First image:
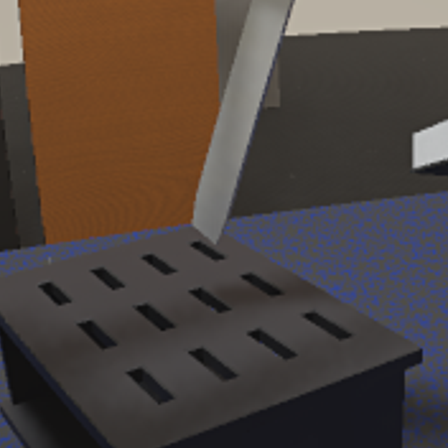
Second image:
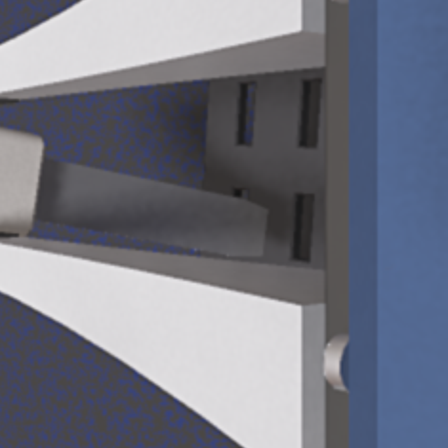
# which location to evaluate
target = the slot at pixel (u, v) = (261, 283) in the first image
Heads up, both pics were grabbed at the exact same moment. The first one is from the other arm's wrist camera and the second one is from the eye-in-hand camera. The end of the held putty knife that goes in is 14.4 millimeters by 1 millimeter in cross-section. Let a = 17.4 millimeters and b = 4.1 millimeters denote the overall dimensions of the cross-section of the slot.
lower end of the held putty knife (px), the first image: [204, 234]
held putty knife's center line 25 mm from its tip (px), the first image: [230, 144]
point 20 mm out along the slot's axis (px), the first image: [258, 214]
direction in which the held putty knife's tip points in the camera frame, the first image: [-0.29, 0.86, 0.42]
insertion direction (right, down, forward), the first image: [0.02, 0.89, 0.45]
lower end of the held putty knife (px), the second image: [264, 232]
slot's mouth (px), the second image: [238, 220]
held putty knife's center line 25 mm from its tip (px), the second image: [183, 217]
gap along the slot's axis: 18 mm
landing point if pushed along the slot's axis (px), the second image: [301, 229]
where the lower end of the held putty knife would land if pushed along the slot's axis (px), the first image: [208, 298]
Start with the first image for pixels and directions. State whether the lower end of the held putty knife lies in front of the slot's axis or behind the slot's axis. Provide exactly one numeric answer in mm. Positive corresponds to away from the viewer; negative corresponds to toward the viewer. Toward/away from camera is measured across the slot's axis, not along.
-8
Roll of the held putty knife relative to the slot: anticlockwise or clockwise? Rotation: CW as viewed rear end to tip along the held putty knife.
anticlockwise
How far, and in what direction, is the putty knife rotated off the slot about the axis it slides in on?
3 degrees counterclockwise
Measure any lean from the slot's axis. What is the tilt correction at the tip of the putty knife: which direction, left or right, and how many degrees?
Right, 18°
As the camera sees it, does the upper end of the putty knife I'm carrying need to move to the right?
No
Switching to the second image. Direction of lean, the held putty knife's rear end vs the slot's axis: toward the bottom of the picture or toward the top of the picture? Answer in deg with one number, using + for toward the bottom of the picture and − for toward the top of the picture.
-13
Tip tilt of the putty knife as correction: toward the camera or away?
As correction, the tip should be tilted 13° away from the camera.
